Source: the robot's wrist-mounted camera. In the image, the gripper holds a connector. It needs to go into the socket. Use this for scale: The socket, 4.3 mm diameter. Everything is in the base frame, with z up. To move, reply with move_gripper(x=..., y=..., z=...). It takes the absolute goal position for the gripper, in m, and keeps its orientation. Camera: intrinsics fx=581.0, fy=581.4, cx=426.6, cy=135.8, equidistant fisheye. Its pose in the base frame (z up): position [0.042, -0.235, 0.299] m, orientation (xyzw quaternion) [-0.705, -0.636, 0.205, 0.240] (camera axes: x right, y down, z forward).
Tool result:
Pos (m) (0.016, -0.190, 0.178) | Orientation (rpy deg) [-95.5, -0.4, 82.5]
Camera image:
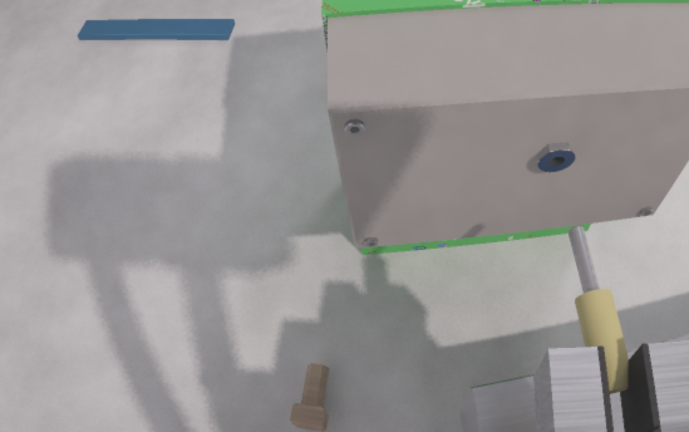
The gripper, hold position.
move_gripper(x=0.016, y=-0.190, z=0.178)
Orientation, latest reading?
[-95.5, -0.4, 82.5]
